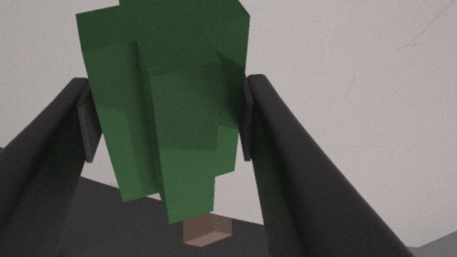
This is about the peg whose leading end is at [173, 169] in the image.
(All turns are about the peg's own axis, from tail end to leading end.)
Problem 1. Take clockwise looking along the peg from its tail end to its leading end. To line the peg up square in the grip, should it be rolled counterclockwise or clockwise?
clockwise
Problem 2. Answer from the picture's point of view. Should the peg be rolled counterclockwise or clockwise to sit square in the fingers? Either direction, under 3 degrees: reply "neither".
clockwise
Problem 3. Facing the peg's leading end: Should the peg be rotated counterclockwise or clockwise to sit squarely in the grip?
counterclockwise
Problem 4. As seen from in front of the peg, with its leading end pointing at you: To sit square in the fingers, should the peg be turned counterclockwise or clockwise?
counterclockwise
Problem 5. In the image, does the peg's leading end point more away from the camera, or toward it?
away
